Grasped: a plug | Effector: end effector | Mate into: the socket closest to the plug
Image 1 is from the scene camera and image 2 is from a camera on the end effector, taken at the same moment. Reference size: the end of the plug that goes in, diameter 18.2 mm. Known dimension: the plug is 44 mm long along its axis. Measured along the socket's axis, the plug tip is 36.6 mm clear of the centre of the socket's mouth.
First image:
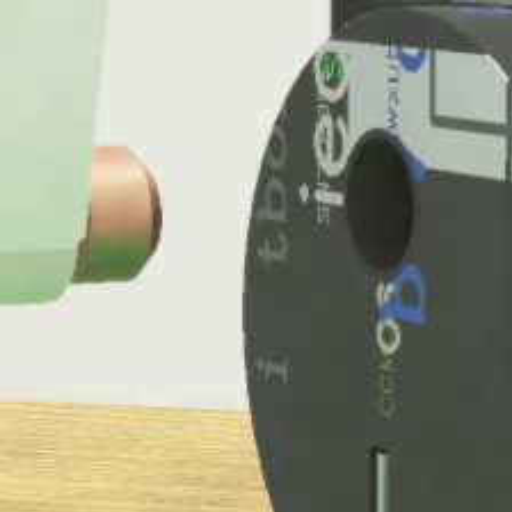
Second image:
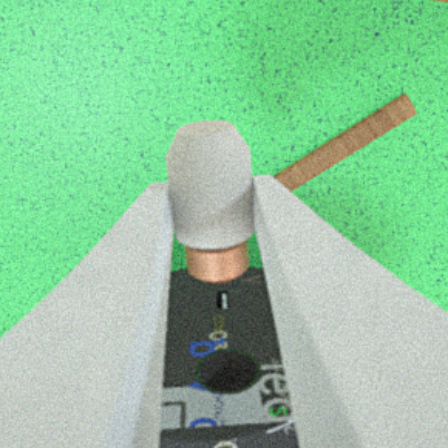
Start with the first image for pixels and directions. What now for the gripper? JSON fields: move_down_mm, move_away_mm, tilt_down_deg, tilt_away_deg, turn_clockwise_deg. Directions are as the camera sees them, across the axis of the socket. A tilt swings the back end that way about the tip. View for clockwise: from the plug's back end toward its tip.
{"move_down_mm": 0.1, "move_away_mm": 0.0, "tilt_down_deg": 0, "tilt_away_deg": 0, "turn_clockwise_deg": 0}
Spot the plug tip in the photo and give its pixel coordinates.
(141, 212)
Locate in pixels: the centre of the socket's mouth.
(380, 204)
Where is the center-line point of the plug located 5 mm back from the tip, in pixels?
(106, 213)
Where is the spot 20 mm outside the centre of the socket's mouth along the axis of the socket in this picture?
(252, 209)
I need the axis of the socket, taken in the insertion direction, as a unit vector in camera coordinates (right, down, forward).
[0.80, -0.10, 0.59]
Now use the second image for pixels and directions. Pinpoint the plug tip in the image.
(218, 272)
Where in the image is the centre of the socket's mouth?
(227, 370)
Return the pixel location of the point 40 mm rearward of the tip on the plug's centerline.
(206, 141)
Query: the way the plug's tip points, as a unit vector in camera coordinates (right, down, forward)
[0.10, 0.92, 0.38]
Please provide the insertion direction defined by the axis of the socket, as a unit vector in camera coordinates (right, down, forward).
[0.11, 0.92, 0.38]
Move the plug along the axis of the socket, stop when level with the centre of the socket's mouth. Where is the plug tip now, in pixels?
(227, 370)
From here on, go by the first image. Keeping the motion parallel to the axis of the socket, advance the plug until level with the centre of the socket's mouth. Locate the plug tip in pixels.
(380, 203)
